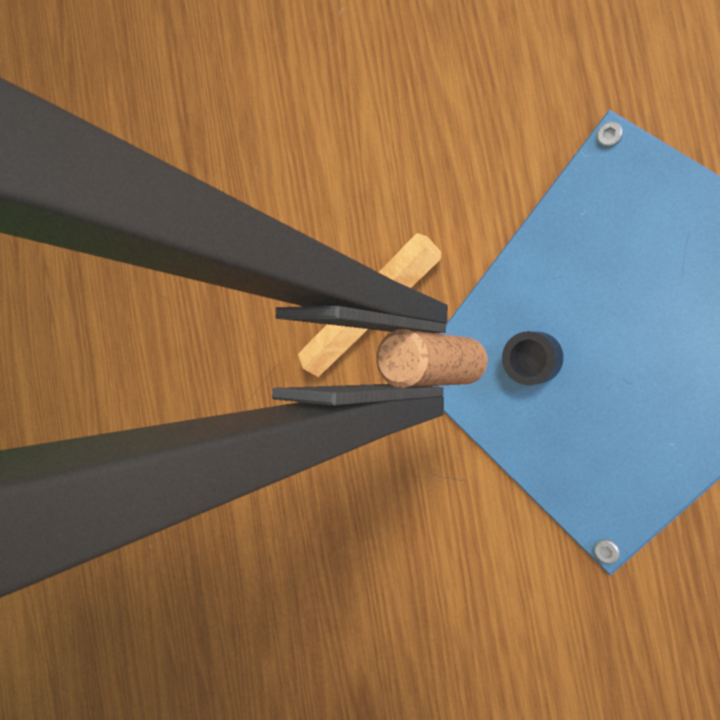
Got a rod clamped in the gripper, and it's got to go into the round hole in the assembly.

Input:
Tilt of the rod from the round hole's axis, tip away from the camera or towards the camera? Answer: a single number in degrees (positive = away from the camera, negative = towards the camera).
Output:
1

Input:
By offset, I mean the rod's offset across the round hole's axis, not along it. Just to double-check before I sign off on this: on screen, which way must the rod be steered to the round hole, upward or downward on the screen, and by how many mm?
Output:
Downward, 0.7 mm

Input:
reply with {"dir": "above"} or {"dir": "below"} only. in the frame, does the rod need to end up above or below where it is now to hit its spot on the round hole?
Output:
{"dir": "below"}

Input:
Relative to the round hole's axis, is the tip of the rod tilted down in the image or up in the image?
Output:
Down

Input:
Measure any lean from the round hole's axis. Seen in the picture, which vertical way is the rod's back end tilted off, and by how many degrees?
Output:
Up, 3°

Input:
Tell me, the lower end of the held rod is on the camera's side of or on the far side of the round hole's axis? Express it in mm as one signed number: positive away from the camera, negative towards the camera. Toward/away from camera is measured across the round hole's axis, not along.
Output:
0.4

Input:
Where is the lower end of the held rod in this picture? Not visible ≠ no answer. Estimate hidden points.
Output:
(466, 360)

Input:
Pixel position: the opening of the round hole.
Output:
(528, 358)

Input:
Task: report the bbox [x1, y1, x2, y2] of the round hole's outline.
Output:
[509, 339, 546, 377]

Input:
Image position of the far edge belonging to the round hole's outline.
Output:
(509, 359)

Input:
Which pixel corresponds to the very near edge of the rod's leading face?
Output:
(484, 359)

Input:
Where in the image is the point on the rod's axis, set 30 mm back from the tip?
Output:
(406, 358)

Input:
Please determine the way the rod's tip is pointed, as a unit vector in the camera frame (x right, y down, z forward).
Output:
[0.53, 0.02, 0.85]

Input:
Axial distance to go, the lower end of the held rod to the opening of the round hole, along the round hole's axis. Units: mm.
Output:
44.8 mm

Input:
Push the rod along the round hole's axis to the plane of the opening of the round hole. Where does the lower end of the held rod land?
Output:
(526, 356)
